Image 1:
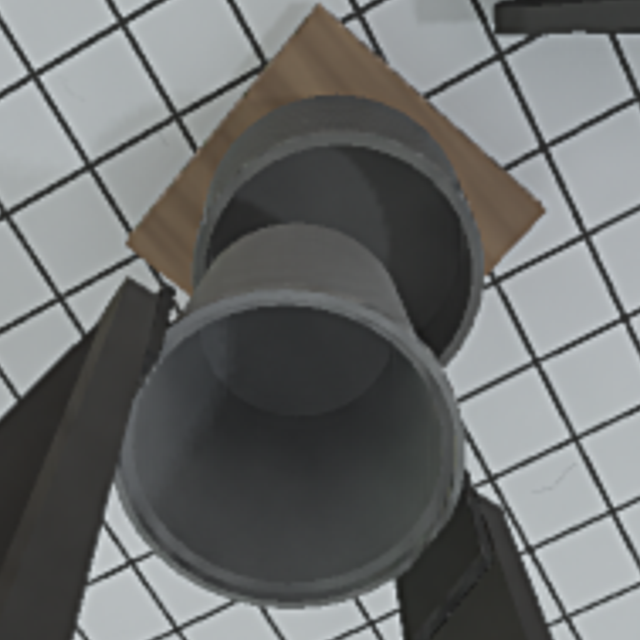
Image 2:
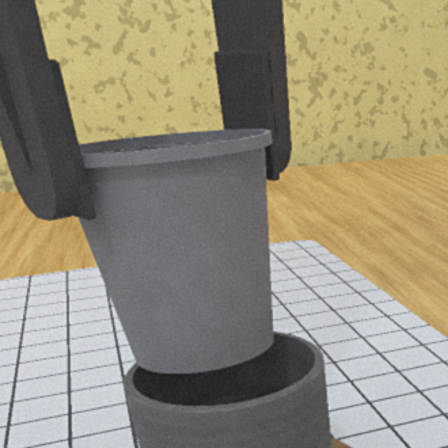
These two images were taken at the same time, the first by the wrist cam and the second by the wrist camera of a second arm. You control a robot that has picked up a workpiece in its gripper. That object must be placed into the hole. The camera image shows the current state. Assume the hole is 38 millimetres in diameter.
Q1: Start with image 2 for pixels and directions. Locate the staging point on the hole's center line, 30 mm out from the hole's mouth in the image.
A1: [200, 219]
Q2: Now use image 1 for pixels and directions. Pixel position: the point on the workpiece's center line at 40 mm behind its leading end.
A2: [287, 454]
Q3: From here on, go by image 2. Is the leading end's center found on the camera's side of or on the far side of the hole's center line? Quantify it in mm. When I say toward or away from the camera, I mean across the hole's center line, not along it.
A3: far side, 8 mm
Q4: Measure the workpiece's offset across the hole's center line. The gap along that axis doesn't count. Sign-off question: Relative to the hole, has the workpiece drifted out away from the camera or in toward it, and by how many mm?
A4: Out away from the camera, 8 mm
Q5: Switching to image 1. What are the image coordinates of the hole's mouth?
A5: [338, 279]
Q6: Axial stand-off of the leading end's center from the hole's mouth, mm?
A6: 2 mm
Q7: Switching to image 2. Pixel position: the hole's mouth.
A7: [225, 365]
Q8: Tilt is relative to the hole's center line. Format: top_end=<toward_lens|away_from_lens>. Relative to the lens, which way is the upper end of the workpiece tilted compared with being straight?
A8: top_end=away_from_lens
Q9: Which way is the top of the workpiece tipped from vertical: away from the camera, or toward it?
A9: away
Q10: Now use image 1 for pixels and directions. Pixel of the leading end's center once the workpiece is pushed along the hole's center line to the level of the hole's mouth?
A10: [297, 320]
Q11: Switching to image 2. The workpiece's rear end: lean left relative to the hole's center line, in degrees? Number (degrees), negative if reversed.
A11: 1
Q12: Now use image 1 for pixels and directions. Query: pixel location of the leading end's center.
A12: [297, 324]
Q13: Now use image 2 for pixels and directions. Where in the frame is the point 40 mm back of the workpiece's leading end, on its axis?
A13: [163, 148]
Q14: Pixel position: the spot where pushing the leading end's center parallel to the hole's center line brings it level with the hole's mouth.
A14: [207, 353]
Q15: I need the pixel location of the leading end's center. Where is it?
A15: [205, 346]
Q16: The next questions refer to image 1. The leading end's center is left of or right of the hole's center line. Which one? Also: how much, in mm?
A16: left, 6 mm
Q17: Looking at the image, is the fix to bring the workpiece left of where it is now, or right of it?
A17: The fix is to bring it right.
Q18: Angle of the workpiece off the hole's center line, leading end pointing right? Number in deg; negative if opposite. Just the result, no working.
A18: 1
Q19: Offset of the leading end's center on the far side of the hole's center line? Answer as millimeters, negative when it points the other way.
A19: 6
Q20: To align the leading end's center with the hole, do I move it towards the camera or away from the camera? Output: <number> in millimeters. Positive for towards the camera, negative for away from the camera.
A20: 6
